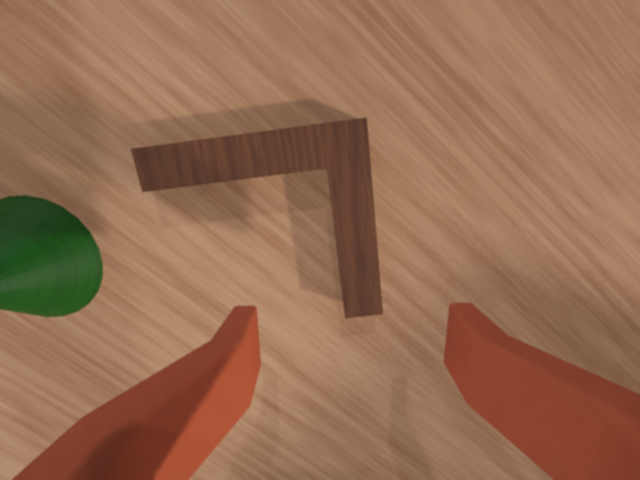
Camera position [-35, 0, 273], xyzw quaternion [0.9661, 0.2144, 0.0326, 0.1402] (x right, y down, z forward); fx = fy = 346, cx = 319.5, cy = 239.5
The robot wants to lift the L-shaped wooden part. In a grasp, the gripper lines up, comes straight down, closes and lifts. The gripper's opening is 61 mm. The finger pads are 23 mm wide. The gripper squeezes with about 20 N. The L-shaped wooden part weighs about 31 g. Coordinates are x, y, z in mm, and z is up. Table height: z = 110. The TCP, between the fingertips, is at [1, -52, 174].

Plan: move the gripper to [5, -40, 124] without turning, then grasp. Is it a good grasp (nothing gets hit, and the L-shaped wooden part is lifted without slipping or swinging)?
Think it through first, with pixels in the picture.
Open fingertips: [293, 259] and [427, 257]
Their height above the table: 14 mm
Way in: clear.
The fingers overlap it by 4 mm from their tips.
Width at the pads: 19 mm
Once gripped, the pads press on it head-on.
Weight: about 31 g
Center of mass: [298, 192], 40 mm horizontally from the middle of where it's gripped
The pads can hold that.
Answer: Yes

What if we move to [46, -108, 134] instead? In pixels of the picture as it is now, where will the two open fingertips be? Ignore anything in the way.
[312, 417] and [435, 415]
